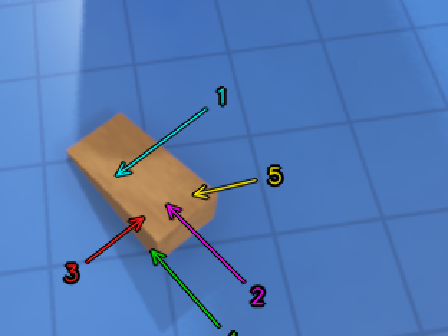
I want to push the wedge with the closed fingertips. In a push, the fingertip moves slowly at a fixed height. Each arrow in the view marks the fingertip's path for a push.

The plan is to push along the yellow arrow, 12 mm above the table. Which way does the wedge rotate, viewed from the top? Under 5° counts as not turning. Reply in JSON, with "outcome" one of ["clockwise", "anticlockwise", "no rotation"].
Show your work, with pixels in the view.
The push goes from [255, 180] to [194, 194].
In the view, it goes mostly left.
The center of mass is at [149, 190]. Projected to the push's height, it's at [149, 184].
The push's line passes below the center of mass.
Pushing left, below the center of mass, turns it clockwise.
Answer: {"outcome": "clockwise"}
